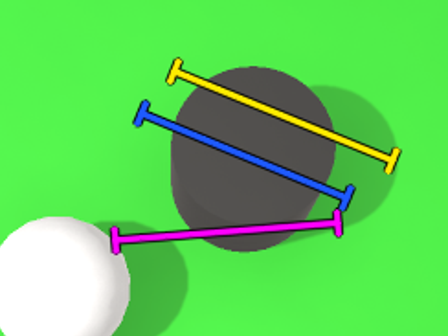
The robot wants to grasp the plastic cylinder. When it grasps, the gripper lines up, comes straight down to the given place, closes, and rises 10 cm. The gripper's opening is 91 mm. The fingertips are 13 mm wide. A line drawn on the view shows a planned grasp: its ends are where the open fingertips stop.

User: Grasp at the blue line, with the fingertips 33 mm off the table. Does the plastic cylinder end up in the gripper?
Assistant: Yes.
